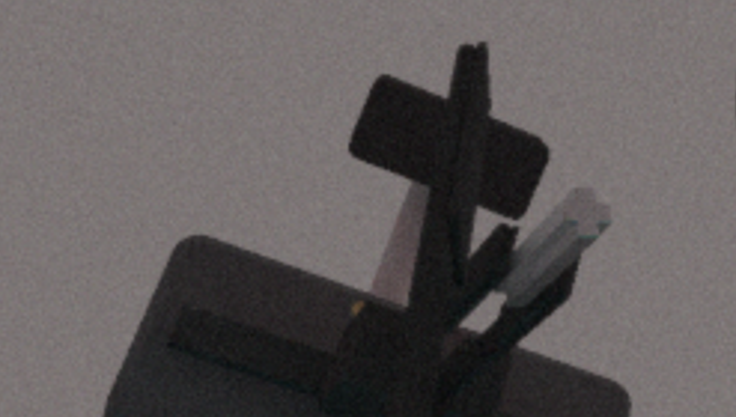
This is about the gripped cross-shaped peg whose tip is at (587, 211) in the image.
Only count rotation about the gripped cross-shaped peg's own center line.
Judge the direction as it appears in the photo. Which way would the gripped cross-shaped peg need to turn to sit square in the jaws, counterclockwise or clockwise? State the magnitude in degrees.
18.7° clockwise
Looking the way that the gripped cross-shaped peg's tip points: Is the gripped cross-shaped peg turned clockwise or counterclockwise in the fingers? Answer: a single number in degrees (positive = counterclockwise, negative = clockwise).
-18.7
